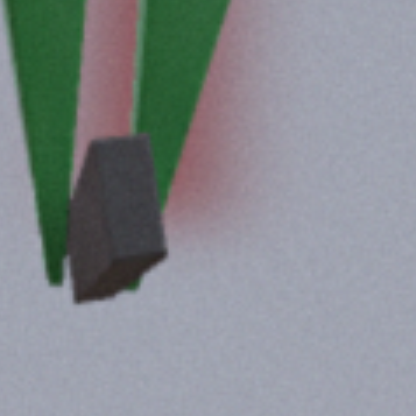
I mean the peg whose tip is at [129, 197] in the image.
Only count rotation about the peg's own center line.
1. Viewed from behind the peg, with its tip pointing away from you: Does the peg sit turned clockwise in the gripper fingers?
Yes

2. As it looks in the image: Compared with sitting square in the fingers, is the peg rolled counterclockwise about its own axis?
Yes
